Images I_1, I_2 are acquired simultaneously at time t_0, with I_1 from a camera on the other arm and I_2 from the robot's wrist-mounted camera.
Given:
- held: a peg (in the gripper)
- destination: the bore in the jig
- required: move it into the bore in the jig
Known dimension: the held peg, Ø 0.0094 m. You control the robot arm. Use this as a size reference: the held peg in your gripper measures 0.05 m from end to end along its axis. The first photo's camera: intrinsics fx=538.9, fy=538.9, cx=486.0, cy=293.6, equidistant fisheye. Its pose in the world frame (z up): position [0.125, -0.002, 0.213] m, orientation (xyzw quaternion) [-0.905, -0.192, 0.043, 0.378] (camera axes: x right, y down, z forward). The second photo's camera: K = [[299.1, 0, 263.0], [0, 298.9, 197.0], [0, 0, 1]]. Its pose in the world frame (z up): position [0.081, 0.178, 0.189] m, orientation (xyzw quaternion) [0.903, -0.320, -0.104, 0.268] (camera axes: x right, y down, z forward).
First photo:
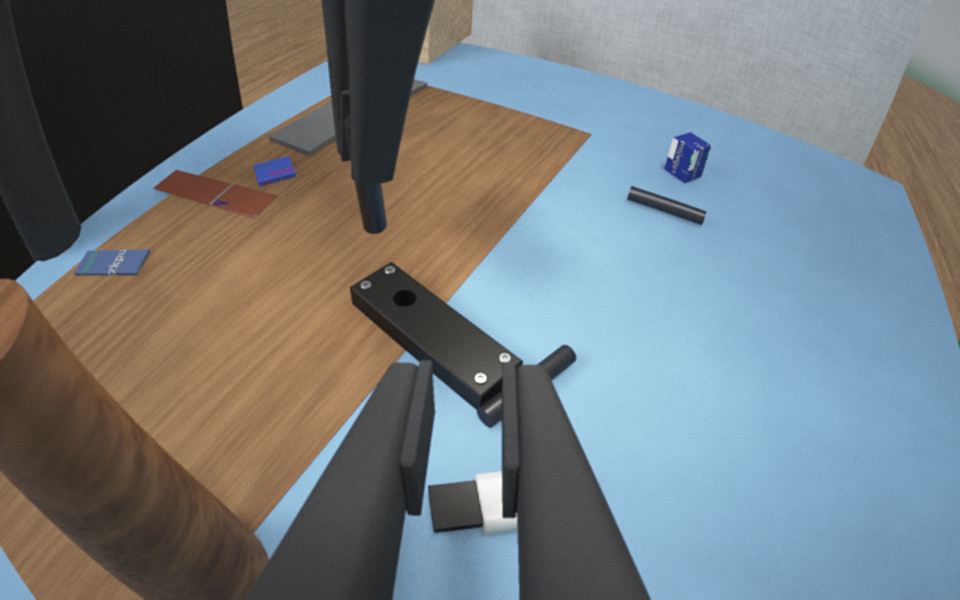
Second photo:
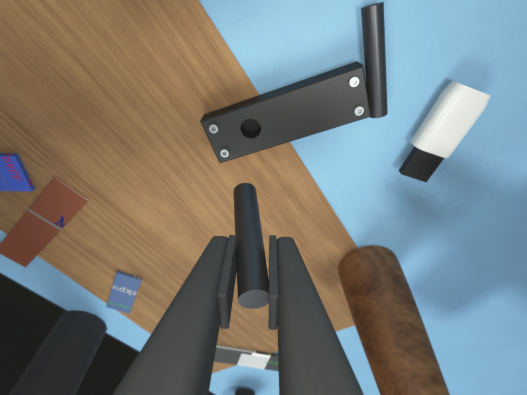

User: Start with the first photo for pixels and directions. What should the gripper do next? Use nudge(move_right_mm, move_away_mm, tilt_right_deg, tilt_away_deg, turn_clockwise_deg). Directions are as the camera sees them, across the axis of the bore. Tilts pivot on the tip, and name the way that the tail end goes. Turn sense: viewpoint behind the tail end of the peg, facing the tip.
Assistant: nudge(10.0, 2.9, 3, 8, 0)
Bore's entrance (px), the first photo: [404, 298]
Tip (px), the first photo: [375, 225]
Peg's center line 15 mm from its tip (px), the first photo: [370, 197]
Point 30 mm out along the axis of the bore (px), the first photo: [401, 246]
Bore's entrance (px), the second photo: [250, 128]
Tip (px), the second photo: [244, 192]
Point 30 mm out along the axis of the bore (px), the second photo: [247, 153]
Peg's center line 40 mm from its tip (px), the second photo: [252, 271]
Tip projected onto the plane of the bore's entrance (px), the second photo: [250, 147]
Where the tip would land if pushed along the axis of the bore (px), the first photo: [382, 304]

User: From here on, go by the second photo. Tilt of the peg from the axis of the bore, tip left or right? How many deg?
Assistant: Left, 8 degrees

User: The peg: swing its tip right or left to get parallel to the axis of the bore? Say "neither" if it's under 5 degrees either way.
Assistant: Right
